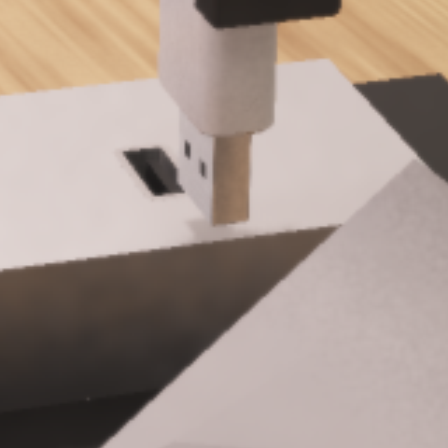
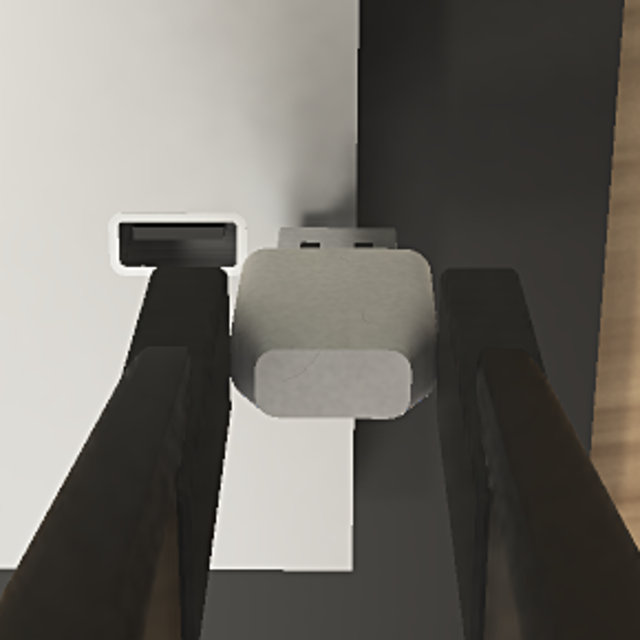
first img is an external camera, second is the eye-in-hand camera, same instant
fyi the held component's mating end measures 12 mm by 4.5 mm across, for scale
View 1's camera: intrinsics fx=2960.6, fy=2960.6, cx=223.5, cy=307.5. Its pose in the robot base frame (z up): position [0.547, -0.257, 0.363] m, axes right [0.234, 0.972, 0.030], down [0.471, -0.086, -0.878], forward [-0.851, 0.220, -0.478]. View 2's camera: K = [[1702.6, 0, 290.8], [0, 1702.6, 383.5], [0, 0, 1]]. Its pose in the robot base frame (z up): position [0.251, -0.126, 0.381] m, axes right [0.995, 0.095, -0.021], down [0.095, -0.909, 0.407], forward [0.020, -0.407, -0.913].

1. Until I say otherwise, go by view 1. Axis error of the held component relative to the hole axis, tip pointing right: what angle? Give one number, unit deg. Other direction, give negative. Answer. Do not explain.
0

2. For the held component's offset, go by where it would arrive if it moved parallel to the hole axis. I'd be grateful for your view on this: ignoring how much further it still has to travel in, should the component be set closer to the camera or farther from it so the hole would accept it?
farther

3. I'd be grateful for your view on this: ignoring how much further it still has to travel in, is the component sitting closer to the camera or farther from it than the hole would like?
closer
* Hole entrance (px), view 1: (157, 171)
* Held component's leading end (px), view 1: (212, 202)
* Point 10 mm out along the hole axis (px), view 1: (159, 93)
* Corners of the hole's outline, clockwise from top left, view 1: (120, 151), (160, 146), (194, 191), (153, 196)
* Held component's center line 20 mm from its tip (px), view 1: (217, 37)
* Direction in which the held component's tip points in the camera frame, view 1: [-0.03, 0.88, 0.47]
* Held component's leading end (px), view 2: (337, 247)
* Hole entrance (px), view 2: (178, 244)
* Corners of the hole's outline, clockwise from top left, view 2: (117, 221), (236, 221), (237, 266), (120, 266)
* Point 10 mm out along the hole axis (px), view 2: (169, 277)
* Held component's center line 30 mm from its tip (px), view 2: (333, 362)
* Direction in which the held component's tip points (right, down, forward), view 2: [0.04, -0.41, 0.91]
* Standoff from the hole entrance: 3.9 mm
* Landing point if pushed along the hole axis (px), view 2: (337, 235)
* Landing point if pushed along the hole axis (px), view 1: (211, 233)
